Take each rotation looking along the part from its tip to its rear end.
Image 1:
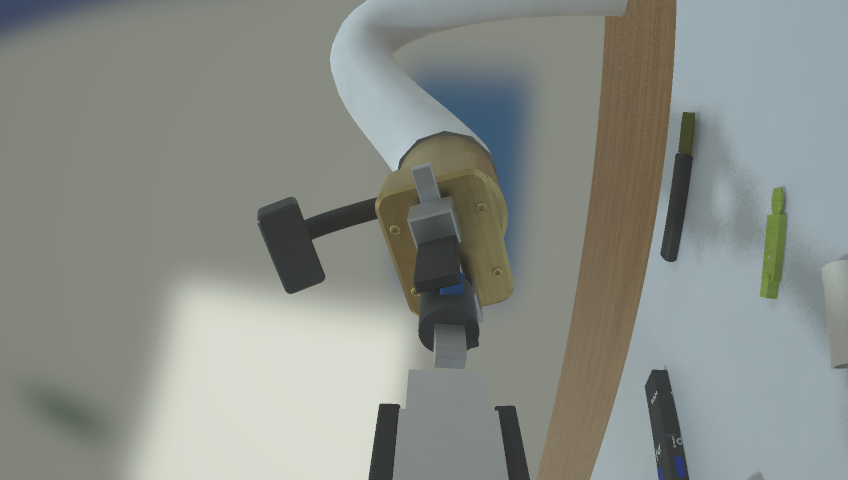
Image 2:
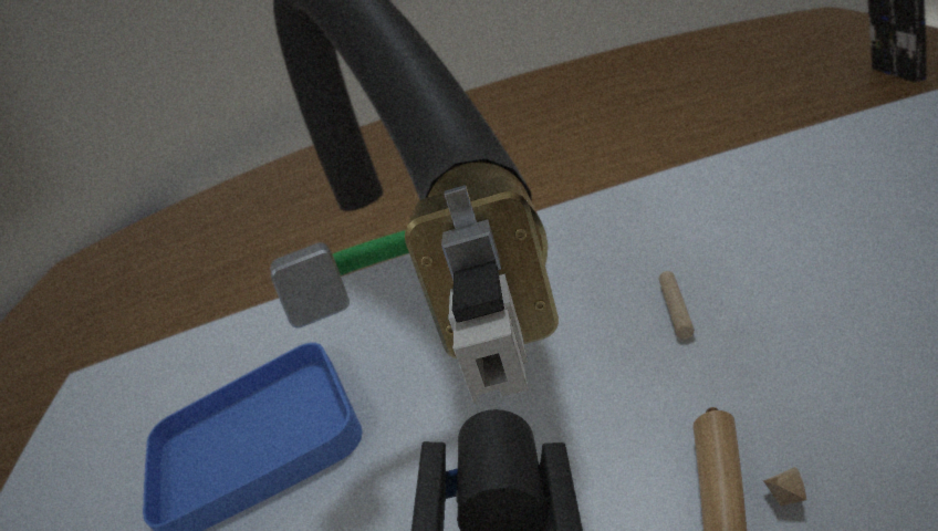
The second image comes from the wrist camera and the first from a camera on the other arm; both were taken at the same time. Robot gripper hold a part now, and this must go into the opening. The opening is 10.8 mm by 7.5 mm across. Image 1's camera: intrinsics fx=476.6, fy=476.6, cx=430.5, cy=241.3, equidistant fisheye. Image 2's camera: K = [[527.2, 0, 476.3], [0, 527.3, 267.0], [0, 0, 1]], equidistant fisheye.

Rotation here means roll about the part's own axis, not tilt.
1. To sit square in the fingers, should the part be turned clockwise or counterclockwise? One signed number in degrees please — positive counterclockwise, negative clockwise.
21

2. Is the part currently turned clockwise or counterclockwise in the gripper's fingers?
clockwise
